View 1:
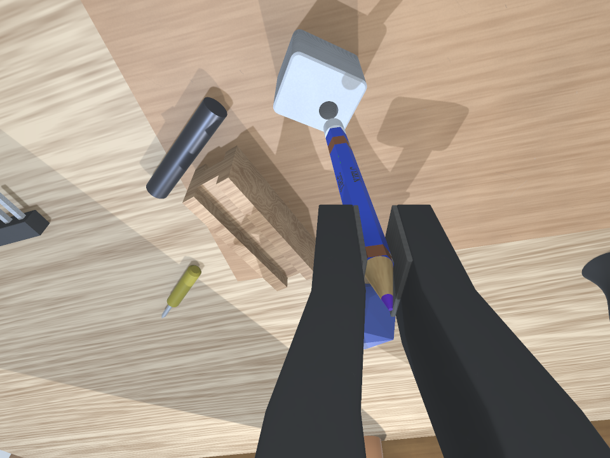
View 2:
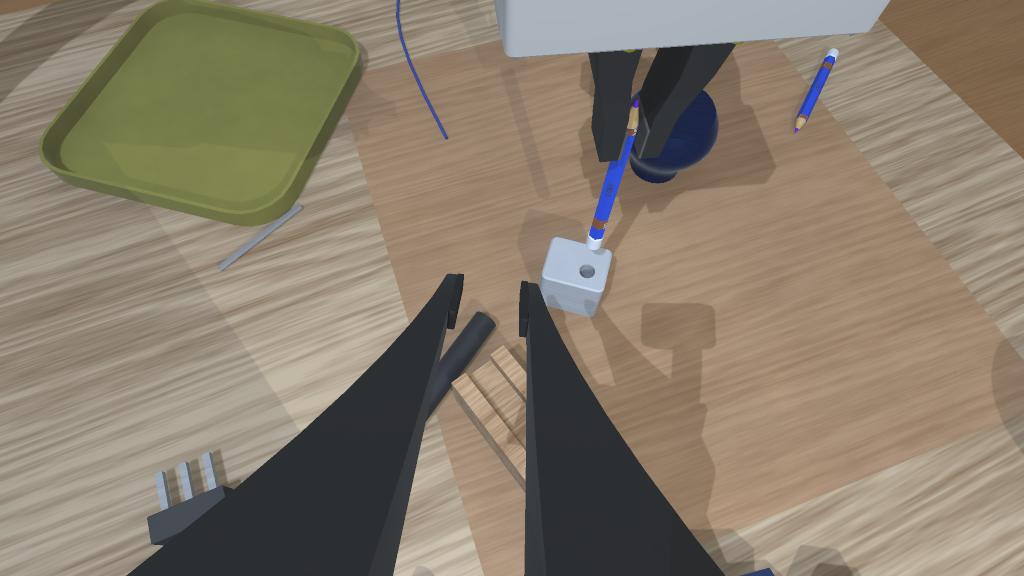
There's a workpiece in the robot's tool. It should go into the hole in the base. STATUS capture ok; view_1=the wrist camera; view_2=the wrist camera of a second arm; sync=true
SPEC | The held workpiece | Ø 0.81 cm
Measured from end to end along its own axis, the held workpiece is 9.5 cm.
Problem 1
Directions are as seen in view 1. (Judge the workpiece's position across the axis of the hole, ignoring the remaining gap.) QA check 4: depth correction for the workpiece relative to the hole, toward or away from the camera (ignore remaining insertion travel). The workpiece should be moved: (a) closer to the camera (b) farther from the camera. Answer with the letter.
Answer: b
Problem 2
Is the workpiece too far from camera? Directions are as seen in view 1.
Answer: No
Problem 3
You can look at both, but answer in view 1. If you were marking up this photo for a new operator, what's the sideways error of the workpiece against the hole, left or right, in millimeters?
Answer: Right, 1.1 mm
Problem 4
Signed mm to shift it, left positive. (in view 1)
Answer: 1.1 mm
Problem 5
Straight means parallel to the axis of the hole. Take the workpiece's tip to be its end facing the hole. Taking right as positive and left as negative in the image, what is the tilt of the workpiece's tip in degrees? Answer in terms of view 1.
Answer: -4.1°
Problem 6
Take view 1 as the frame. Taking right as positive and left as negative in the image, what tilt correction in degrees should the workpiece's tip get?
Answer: 4.1°
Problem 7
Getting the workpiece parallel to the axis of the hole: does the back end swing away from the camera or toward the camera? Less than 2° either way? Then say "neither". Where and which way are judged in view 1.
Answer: Away
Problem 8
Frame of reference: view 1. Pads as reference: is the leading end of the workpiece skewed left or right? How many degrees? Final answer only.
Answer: Left, 3.3°
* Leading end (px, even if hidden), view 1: [332, 127]
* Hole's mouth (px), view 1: [328, 110]
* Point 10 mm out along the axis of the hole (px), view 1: [329, 120]
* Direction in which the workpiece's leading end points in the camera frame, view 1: [-0.06, -0.60, 0.79]
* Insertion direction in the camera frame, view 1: [0.00, -0.68, 0.73]
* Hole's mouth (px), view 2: [587, 271]
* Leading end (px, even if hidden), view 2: [592, 245]
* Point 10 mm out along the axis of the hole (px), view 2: [589, 262]
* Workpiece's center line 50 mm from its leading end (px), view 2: [612, 179]
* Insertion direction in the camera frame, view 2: [-0.02, 0.44, 0.90]
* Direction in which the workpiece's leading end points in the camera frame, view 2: [-0.06, 0.54, 0.84]
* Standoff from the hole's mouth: 23.0 mm
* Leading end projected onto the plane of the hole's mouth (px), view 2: [586, 265]
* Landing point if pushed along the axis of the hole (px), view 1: [330, 103]
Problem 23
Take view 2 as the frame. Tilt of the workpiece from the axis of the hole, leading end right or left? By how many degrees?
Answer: Left, 0.5°
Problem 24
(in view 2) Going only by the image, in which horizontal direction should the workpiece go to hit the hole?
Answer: Rightward
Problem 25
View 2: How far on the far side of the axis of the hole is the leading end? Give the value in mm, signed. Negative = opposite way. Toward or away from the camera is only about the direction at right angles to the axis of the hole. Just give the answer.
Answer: 3.5
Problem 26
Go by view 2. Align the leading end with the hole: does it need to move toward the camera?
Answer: Yes
